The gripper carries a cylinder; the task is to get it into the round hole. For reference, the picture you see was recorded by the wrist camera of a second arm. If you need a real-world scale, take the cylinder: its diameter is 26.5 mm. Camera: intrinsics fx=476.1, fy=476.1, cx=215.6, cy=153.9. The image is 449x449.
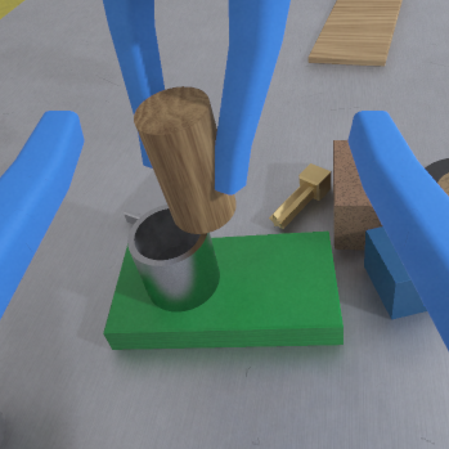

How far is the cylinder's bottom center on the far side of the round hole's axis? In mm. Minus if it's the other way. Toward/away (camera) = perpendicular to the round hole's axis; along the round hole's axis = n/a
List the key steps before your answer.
Bottom at x=204, y=207, round hole at x=167, y=232
Gap along the axis ≈ 1.1 mm
Pushed straight in, it lands at x=204, y=209
Its miss has a component of 11.2 px farther from the camera
Scale that way ≈ 1.77 px/mm
Offset = 11.2 / 1.77 = 6.3 mm
So: 6.3
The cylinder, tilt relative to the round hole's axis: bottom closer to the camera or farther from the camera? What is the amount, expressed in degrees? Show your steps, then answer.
If it were straight, the cylinder would be seen about 46° from end-on
It's seen about 43° from end-on
Its rear end leans 46 - 43 = 3° closer to the camera, so its bottom points farther from the camera
So: 3 degrees farther
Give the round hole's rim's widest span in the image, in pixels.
69
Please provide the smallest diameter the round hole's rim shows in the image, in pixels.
49
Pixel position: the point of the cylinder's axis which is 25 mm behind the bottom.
x=189, y=164
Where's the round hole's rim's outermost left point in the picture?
x=134, y=242
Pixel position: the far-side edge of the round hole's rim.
x=162, y=209
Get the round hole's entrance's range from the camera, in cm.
19.1 cm
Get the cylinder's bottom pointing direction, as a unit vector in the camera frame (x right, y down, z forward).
[0.20, 0.73, 0.65]
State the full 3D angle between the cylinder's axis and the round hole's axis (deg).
4
